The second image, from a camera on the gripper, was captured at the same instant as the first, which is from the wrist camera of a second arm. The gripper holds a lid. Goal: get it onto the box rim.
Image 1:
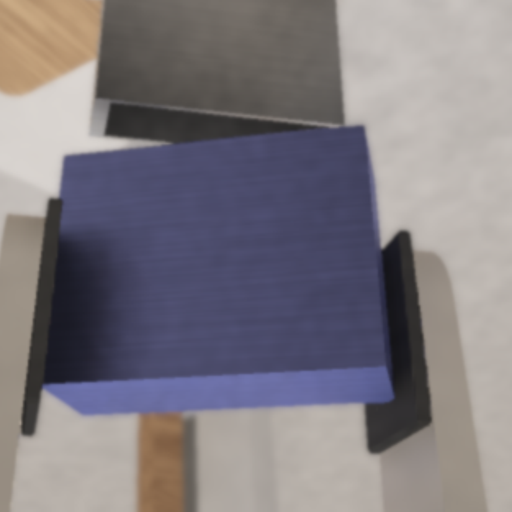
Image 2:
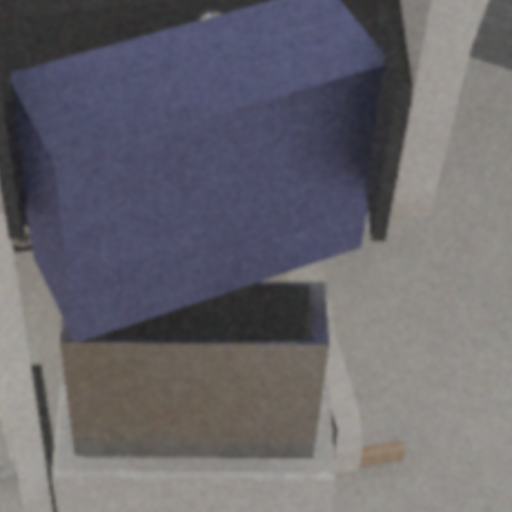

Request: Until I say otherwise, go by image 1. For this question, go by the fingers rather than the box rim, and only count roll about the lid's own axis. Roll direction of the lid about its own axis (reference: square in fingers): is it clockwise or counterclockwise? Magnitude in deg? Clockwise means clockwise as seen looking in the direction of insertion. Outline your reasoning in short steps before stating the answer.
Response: Across its leading end, its midline runs from [83, 178] to [370, 151]
Square in the fingers, that would run from [74, 150] to [362, 179]
So it's rolled about 24° counterclockwise
Answer: counterclockwise, 24 deg

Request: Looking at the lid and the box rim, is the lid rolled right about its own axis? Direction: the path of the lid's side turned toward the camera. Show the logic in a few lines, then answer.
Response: Across its leading end, its midline runs from [83, 178] to [370, 151]
Matched to the box rim, that would run from [74, 150] to [362, 179]
So it's rolled about 24° left
Answer: no

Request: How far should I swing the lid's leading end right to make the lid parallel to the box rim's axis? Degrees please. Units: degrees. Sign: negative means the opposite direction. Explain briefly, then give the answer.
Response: Leading end at [222, 165]
20 mm back along its center line: [220, 344]
If it were straight, that would be at [220, 344]
The difference has a component of 0.0 px right
At about 9.97 px/mm, that's 0.0 / 9.97 = 0.0 mm
Its rear end leans asin(0.0 / 20) = 0° that way
Answer: 0

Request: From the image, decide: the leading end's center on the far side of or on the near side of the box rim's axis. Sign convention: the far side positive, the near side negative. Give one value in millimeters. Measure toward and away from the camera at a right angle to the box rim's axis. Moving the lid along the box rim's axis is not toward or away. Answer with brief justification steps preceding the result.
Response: Image 1: leading end at [222, 165], box rim at [215, 131]
Image 2: leading end at [197, 254], box rim at [194, 311]
Let g be the gap along the axis, d the offset away from image 1's camera, and s the offset to the right in image 1
s ≈ 0.8 mm
In image 1 it looks 3.8 mm out along the axis: 0.87 g + 0.49 d = 3.8
In image 2 it looks 6.1 mm out along the axis: 0.65 g - 0.75 d + 0.14 s = 6.1
Solving: g = 6.0 mm, d = -2.8 mm
Answer: -2.8
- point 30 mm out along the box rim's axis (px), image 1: [212, 393]
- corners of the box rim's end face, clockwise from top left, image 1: [95, 98], [345, 125], [323, 160], [88, 136]
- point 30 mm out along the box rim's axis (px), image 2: [196, 96]
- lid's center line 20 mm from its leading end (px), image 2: [199, 109]
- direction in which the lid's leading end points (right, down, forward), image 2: [0.01, 0.58, 0.81]
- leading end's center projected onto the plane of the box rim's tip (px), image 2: [197, 291]
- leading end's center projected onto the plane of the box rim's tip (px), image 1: [222, 119]
